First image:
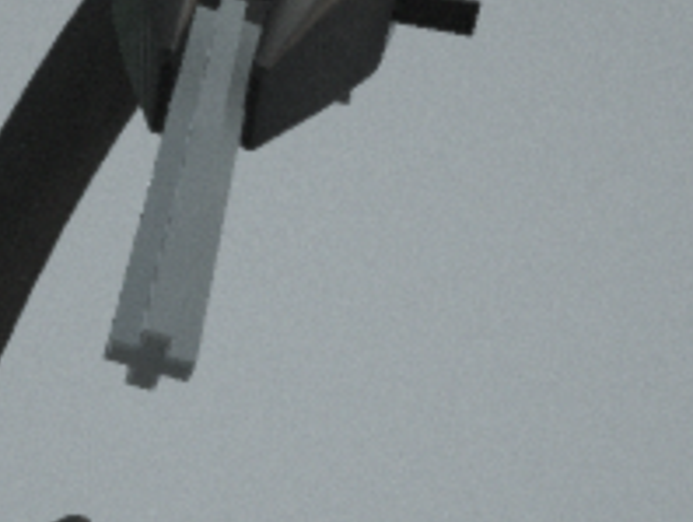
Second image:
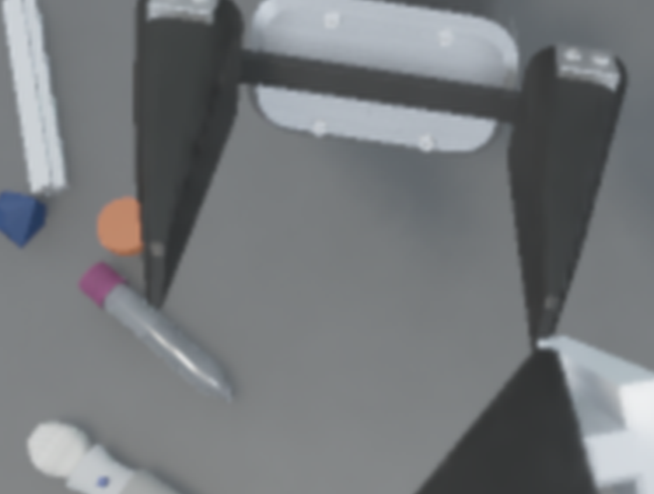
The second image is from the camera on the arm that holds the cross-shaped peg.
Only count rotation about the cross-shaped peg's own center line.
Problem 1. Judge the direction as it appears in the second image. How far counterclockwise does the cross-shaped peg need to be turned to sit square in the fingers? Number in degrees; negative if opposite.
-11

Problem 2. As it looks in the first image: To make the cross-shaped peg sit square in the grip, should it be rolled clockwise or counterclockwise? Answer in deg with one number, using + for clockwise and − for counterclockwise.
-11

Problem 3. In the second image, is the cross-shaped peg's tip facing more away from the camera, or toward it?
Away
